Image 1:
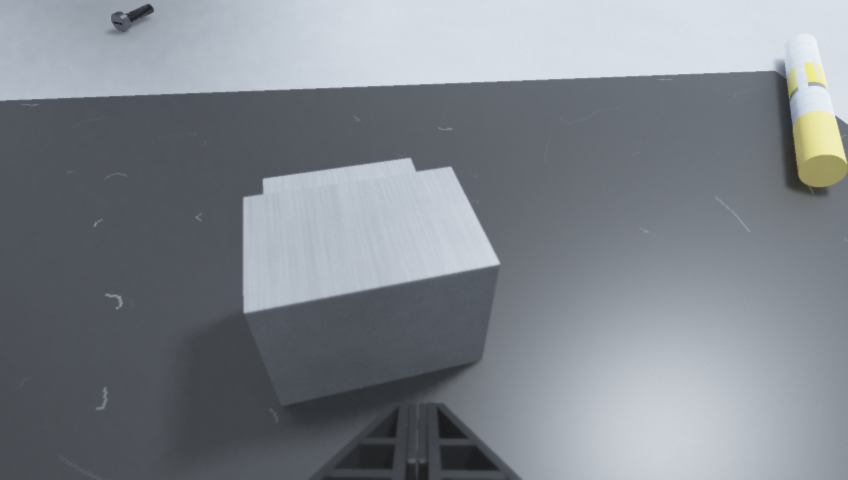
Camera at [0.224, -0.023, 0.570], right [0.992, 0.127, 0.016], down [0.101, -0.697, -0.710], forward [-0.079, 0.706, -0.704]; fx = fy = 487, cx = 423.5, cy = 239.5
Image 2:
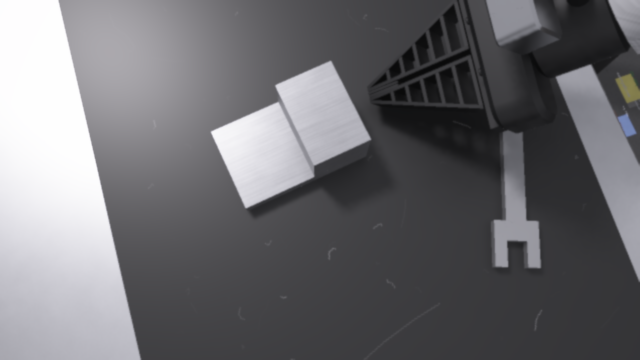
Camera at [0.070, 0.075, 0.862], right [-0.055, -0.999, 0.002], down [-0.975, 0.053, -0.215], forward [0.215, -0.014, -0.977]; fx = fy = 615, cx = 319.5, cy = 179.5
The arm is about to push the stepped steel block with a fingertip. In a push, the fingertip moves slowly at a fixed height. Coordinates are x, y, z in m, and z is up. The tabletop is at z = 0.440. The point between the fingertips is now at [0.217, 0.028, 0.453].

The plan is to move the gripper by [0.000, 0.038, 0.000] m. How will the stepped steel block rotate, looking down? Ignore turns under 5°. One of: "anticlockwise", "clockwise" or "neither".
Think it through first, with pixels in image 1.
The push goes from [417, 430] to [435, 306].
In image 1, it goes mostly up.
The center of mass is at [363, 263]. Projected to the push's height, it's at [364, 273].
The push's line passes right of the center of mass.
Pushing up, right of the center of mass, turns it counterclockwise.
Answer: anticlockwise
